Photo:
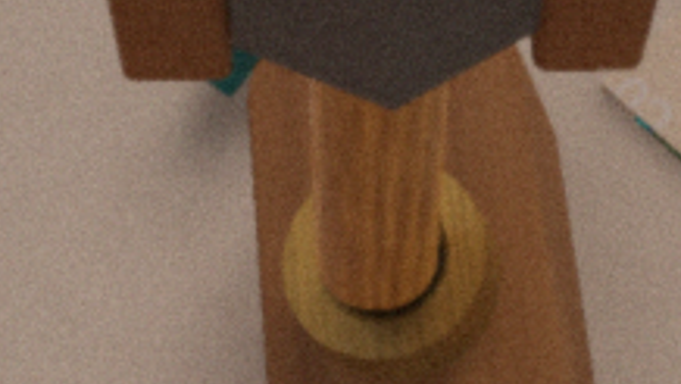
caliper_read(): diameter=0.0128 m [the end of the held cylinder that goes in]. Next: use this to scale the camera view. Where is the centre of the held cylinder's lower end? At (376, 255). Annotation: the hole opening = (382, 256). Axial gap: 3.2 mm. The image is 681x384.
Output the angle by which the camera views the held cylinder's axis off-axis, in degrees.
30
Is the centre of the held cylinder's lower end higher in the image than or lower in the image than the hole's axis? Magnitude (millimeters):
1.0 mm lower
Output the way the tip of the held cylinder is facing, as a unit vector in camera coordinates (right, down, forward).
[0.00, 0.61, 0.79]
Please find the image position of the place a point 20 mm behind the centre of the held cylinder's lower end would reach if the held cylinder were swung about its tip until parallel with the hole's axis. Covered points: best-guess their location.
(323, 189)
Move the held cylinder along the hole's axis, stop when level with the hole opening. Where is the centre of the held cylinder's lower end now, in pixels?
(383, 265)
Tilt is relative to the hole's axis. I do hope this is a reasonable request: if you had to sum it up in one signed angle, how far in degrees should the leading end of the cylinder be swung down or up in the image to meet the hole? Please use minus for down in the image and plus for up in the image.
+11°
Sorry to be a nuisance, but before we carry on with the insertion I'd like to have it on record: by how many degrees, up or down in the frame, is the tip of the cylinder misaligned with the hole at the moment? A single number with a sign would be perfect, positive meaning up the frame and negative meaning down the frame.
-11°
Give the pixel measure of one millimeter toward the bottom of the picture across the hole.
9.0
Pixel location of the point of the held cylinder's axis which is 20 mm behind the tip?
(377, 150)
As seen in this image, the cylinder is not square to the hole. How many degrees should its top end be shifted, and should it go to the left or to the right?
15 degrees, to the left
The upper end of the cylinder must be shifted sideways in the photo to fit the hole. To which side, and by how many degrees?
Left, 15°
